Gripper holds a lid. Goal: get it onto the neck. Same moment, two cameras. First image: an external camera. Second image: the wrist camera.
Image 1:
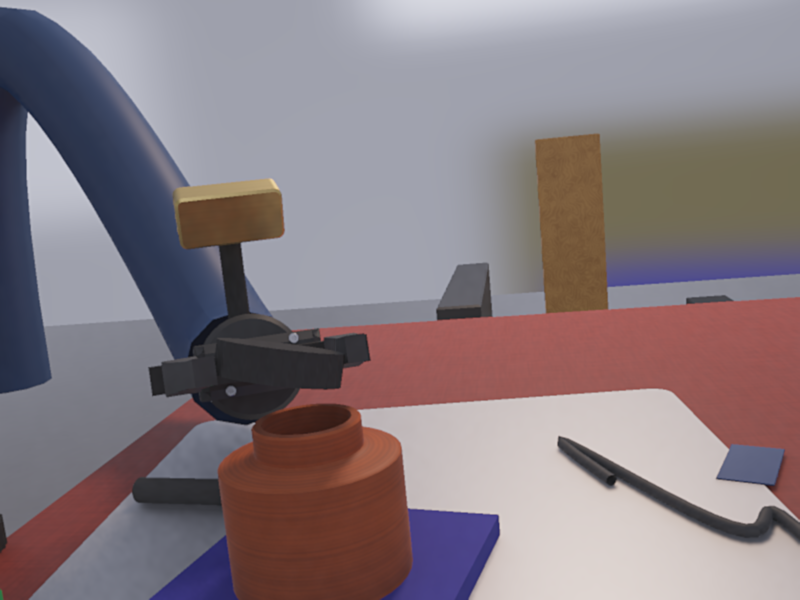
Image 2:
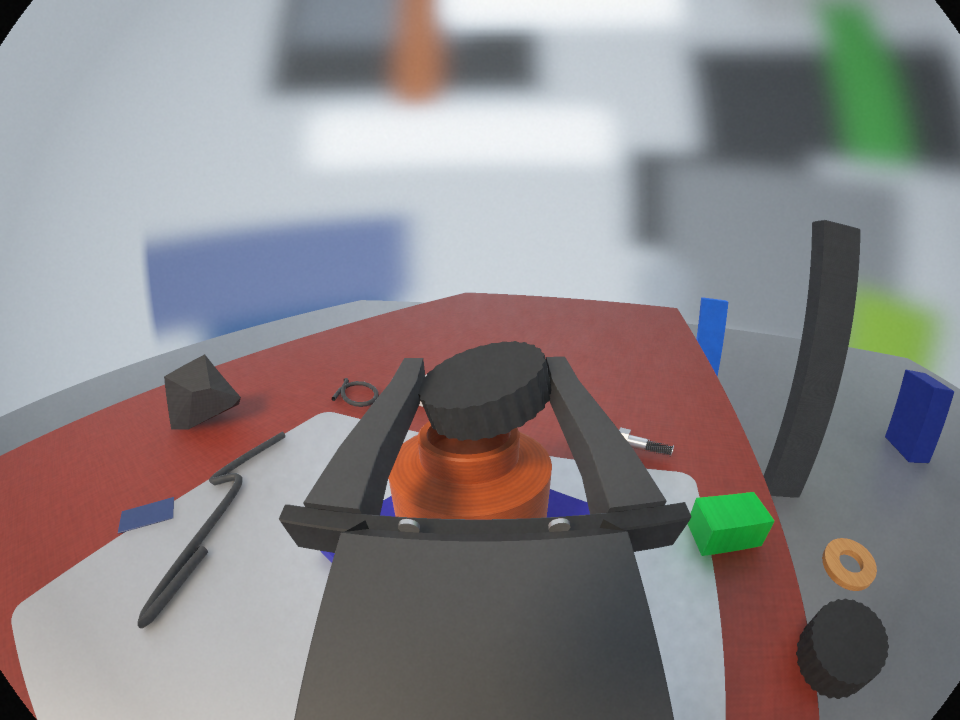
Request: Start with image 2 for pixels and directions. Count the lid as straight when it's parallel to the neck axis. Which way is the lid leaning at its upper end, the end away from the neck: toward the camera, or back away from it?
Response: Toward the camera
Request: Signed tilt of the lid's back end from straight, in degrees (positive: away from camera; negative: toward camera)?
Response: -7°
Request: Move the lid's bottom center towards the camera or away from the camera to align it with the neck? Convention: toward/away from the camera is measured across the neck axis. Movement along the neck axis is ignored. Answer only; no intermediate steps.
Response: away
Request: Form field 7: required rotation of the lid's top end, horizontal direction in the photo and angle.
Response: Right, 15°
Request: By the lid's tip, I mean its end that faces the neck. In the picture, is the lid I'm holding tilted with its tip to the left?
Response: No
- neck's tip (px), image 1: (306, 419)
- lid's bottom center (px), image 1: (277, 380)
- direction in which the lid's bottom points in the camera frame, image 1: [-0.13, 0.99, -0.03]
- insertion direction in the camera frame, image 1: [0.09, 0.98, 0.16]
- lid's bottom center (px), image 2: (489, 399)
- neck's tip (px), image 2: (468, 432)
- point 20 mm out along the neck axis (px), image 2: (467, 389)
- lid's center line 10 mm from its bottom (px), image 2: (482, 379)
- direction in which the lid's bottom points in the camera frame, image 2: [0.27, 0.88, 0.39]
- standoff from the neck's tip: 17.2 mm
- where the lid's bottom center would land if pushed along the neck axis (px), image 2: (489, 436)
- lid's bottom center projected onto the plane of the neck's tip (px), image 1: (282, 420)
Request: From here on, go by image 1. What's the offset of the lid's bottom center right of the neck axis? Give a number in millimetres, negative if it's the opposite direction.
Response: -9.7
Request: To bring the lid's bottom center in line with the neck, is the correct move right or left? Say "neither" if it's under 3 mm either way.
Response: right
